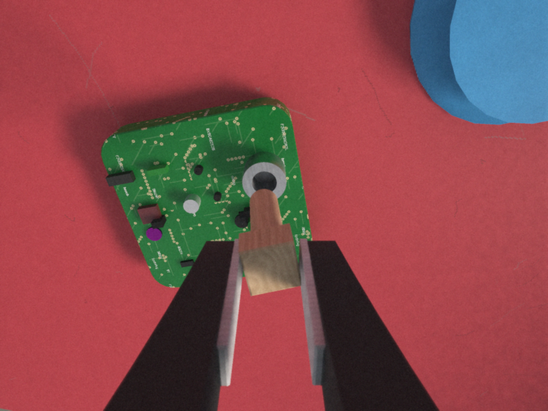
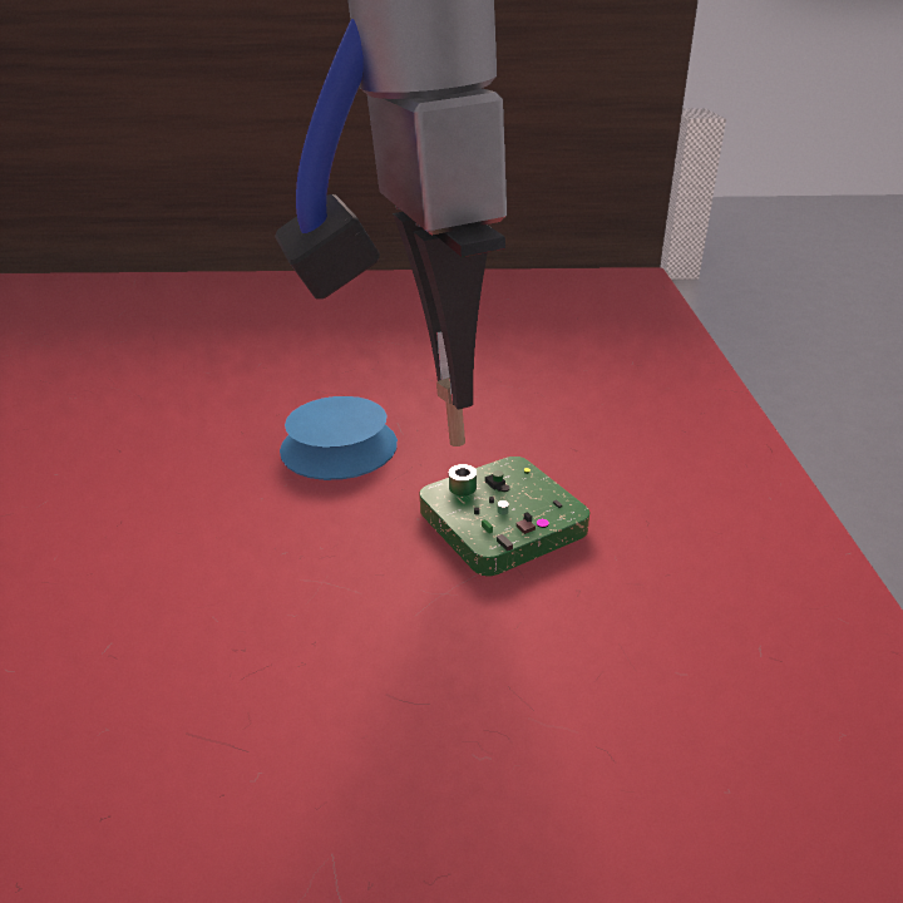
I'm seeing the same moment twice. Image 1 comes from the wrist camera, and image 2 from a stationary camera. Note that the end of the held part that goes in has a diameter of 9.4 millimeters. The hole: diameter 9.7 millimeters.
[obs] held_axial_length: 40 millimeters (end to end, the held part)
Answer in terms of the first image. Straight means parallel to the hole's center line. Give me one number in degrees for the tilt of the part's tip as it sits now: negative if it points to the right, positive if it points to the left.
+3.5°

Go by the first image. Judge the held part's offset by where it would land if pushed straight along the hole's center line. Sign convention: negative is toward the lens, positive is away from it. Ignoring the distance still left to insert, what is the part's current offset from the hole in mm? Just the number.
-3.1

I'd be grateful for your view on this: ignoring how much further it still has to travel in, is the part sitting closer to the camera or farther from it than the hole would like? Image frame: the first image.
closer

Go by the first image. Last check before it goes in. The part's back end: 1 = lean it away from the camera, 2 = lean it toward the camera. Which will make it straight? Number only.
1
